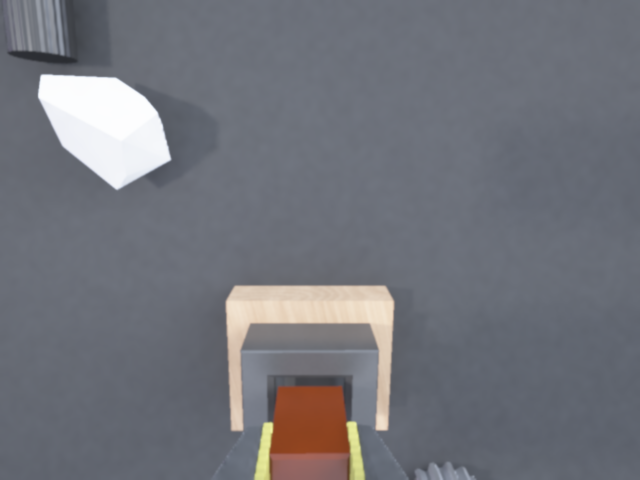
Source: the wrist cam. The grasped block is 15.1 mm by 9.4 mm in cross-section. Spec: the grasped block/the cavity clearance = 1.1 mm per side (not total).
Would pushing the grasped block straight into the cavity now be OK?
Yes. It's lined up and straight, so slide it straight in.
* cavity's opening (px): (309,402)
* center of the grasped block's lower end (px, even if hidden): (310,402)
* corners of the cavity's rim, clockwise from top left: (273,381), (346,380), (345,423), (274,424)
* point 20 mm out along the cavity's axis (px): (309,464)
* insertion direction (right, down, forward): [-0.02, -0.21, 0.98]
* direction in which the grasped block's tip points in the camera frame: [-0.02, -0.21, 0.98]
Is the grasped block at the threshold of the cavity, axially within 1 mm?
yes
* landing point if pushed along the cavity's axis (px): (310,402)
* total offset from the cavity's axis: 0 mm
